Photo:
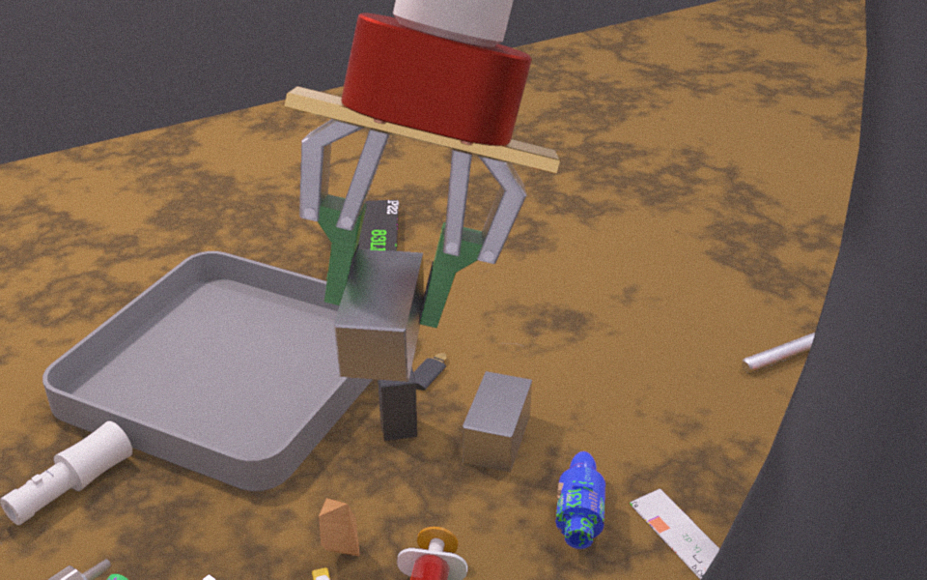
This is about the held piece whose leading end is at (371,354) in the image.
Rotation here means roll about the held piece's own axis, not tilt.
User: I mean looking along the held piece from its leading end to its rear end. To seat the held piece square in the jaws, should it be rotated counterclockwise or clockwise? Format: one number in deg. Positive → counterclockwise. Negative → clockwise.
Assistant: -13
